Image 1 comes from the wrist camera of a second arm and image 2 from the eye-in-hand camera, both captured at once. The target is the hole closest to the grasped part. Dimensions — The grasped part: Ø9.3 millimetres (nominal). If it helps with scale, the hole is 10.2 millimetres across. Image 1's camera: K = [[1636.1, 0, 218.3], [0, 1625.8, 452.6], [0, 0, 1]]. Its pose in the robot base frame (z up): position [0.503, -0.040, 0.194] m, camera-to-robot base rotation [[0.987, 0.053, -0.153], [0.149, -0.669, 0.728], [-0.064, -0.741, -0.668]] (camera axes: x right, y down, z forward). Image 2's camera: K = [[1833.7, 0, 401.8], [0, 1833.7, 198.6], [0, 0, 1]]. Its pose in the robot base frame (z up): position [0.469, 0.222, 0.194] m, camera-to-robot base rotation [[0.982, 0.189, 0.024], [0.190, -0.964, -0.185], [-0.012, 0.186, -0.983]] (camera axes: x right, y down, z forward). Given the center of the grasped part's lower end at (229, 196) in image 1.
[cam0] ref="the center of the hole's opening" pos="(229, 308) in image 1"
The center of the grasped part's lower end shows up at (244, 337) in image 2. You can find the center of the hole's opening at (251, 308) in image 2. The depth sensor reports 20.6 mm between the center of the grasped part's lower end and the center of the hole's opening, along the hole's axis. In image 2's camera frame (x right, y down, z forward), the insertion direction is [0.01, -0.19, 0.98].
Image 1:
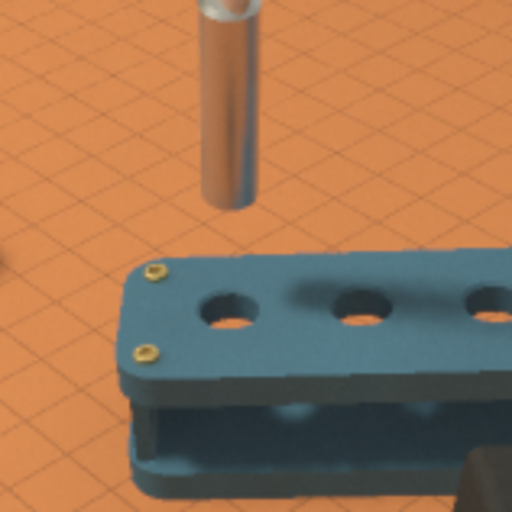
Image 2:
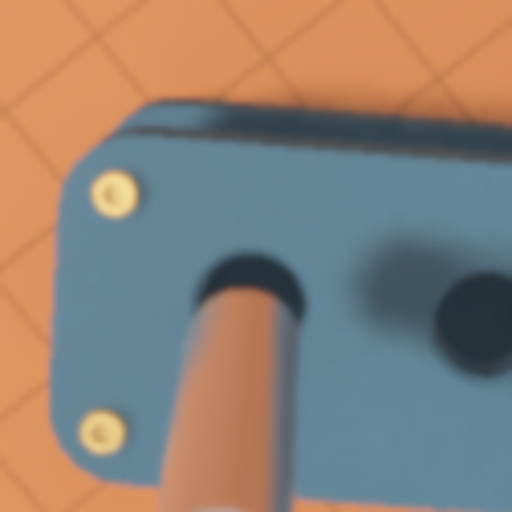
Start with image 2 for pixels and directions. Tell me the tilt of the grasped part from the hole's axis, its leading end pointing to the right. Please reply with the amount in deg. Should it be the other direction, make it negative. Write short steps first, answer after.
Leading end at (244, 337)
20 mm back along its center line: (232, 449)
If it were straight, that would be at (217, 410)
The difference has a component of 14.2 px to the right
At about 13.93 px/mm, that's 14.2 / 13.93 = 1.0 mm
Its tail end leans asin(1.0 / 20) = 3° that way, so its leading end points to the left
Answer: -3
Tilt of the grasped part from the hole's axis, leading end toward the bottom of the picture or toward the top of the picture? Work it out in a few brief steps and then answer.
Leading end at (244, 337)
20 mm back along its center line: (232, 449)
If it were straight, that would be at (217, 410)
The difference has a component of 40.1 px toward the bottom of the picture
At about 13.38 px/mm, that's 40.1 / 13.38 = 3.0 mm
Its tail end leans asin(3.0 / 20) = 9° that way, so its leading end points toward the top of the picture
Answer: up
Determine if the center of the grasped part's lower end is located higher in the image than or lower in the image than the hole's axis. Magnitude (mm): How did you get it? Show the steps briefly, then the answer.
Leading end at (244, 337), hole at (251, 308)
Gap along the axis ≈ 20.6 mm
Pushed straight in, it lands at (265, 280)
Its miss has a component of 27.9 px toward the top of the picture
Scale that way ≈ 10.42 px/mm
Offset = 27.9 / 10.42 = 2.7 mm
Answer: 2.7 mm higher
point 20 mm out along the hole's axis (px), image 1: (222, 209)
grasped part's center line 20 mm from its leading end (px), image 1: (229, 97)
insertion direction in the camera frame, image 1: [0.06, 0.74, 0.67]
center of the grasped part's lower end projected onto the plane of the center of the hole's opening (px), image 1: (237, 298)
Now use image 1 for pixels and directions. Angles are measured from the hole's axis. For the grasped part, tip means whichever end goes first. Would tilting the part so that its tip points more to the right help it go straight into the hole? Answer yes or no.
yes
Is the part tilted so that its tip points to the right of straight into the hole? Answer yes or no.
no
